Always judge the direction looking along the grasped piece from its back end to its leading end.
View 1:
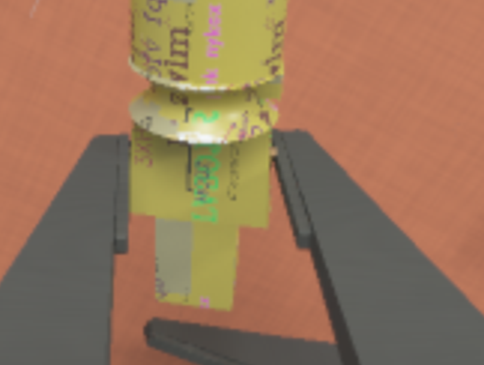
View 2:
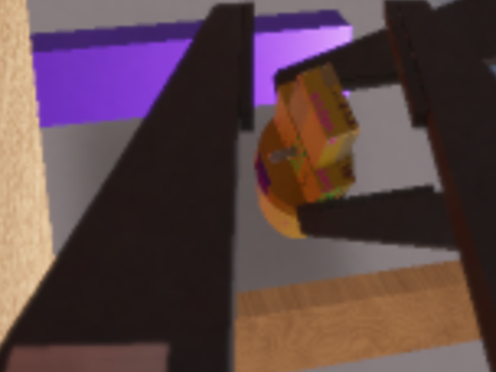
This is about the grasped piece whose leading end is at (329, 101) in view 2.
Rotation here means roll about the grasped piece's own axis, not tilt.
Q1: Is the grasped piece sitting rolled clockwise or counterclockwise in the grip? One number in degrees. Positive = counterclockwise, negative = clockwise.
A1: -12
